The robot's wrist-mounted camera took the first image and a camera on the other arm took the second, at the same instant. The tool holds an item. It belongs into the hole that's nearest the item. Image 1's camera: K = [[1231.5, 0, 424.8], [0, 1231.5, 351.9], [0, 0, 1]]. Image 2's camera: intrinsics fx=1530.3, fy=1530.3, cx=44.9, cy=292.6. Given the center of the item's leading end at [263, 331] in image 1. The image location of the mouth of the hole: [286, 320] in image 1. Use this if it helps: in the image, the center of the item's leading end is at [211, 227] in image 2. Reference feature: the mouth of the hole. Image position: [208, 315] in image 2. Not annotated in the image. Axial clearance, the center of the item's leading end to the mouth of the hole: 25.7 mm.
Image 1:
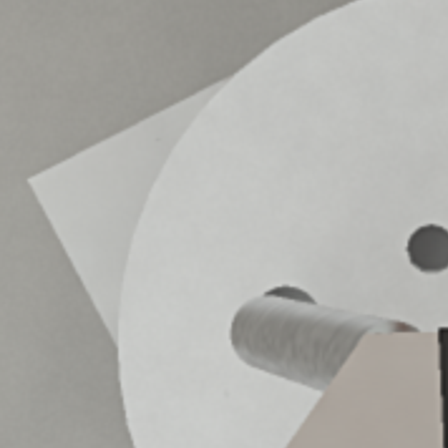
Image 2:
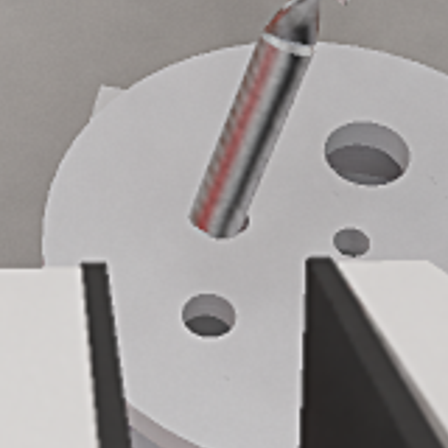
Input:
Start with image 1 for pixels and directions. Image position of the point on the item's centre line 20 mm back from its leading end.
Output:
[326, 348]
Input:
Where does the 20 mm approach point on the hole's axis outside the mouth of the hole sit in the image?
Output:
[270, 338]
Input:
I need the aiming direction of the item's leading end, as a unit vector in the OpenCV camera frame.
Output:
[-0.48, -0.11, 0.87]
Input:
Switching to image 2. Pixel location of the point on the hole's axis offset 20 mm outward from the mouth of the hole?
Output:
[217, 251]
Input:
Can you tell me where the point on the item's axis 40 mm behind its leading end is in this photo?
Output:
[294, 25]
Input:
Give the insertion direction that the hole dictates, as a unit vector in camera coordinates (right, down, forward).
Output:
[0.01, 0.59, 0.81]
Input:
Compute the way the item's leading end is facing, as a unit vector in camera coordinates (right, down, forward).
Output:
[-0.29, 0.82, 0.49]
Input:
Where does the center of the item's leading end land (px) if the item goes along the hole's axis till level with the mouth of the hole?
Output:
[201, 311]
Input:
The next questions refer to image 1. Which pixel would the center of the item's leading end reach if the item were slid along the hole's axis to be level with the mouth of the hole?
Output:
[285, 309]
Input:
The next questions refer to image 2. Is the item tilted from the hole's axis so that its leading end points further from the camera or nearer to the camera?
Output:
nearer
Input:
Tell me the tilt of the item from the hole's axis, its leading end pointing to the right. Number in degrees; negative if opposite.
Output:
-14
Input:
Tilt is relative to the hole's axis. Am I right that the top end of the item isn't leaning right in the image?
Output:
No
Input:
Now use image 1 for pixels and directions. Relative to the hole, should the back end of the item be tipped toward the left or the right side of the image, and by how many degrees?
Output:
Toward the left side, 29 degrees
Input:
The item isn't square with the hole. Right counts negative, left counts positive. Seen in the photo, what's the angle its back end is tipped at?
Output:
-29°
